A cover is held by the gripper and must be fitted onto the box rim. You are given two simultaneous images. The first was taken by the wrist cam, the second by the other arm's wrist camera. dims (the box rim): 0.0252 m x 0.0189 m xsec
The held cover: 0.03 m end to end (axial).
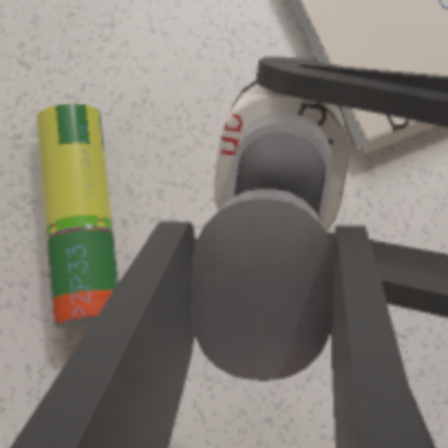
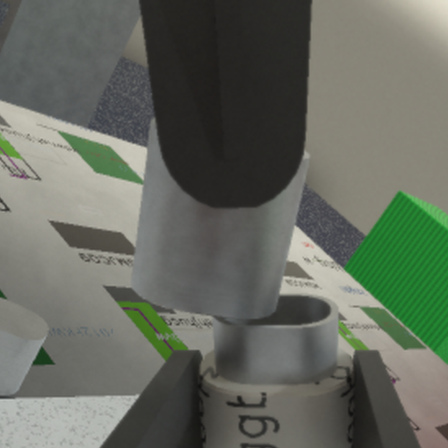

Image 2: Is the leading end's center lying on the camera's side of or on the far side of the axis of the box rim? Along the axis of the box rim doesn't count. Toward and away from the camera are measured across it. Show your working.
Image 2: leading end at [205, 293], box rim at [275, 309]
Image 1: leading end at [265, 264], box rim at [278, 190]
Let g be the gap along the axis, d the offset away from image 2's camera, and s the offset to the right in image 2
s ≈ -13.8 mm
In image 2 it looks 3.4 mm out along the axis: 0.93 g + 0.36 d + 0.02 s = 3.4
In image 1 it looks -0.8 mm across the axis (right is positive): -1.0 d - 0.06 s = -0.8
Solving: g = 3.3 mm, d = 1.6 mm
Final answer: Far side
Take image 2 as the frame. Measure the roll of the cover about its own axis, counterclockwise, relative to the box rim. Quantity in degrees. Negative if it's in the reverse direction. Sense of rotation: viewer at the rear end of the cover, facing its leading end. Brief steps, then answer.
Across its leading end, its midline runs from [131, 281] to [275, 304]
Matched to the box rim, that would run from [133, 278] to [275, 308]
So it's rolled about 8° counterclockwise
Final answer: 8
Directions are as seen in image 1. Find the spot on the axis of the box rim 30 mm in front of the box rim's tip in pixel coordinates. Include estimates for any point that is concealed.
[272, 242]
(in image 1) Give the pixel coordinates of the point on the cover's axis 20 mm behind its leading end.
[264, 280]
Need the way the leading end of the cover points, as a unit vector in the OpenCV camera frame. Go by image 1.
[-0.03, -0.09, 1.00]
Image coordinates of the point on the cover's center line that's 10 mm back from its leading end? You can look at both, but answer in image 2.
[213, 245]
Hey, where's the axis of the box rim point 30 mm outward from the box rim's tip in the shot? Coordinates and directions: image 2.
[272, 154]
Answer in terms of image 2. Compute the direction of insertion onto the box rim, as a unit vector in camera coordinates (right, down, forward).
[0.00, 0.91, 0.42]
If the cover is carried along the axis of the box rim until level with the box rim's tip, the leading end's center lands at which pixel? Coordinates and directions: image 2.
[206, 309]
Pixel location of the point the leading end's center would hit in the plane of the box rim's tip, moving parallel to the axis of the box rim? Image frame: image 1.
[266, 258]
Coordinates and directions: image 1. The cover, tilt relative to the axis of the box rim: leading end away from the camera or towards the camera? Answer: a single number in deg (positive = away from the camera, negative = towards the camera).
13
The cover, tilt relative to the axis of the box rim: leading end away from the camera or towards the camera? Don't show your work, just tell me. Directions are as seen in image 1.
Away
